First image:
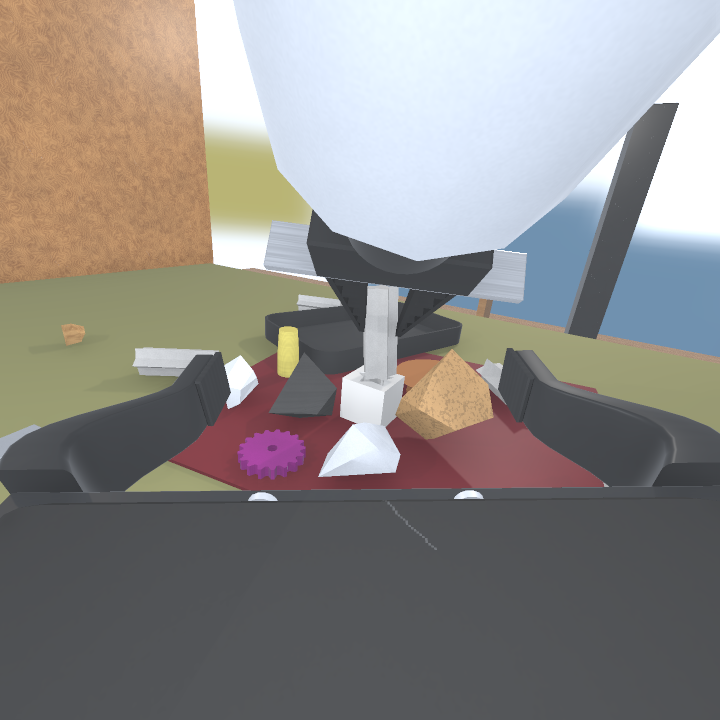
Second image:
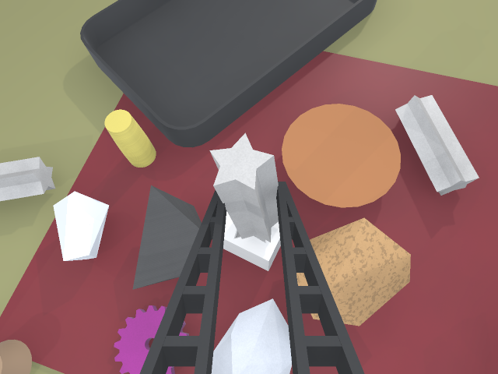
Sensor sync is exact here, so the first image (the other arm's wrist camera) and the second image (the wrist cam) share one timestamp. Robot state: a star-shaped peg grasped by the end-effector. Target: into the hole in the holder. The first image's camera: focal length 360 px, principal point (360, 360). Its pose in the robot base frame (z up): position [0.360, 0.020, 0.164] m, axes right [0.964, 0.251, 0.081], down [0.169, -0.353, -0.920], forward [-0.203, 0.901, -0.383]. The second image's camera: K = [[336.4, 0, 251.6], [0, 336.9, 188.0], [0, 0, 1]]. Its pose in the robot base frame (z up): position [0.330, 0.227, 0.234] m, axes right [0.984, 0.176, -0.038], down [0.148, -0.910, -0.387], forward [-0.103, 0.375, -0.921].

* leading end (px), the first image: (379, 374)
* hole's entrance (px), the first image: (374, 376)
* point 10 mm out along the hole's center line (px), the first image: (375, 366)
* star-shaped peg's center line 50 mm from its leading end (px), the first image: (379, 314)
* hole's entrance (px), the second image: (253, 219)
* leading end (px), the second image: (259, 222)
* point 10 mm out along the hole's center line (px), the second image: (252, 214)
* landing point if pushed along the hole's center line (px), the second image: (259, 223)
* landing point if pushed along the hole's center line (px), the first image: (378, 378)
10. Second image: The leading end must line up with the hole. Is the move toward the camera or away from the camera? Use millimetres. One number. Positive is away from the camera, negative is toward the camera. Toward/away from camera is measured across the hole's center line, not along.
2.9
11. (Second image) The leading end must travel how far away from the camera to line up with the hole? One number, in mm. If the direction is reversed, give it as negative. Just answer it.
2.9
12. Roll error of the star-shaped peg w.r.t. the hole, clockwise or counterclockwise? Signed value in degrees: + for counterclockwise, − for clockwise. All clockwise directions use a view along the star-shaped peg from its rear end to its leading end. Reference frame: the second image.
-1
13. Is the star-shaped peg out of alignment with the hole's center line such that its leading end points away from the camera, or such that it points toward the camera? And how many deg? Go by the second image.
toward, 4°
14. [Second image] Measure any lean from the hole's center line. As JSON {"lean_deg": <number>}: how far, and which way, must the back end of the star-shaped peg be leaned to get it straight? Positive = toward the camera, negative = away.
{"lean_deg": 4}
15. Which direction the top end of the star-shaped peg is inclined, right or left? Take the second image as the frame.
It is inclined to the left.
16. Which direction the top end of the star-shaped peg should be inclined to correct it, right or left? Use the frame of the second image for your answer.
It should be inclined to the right.
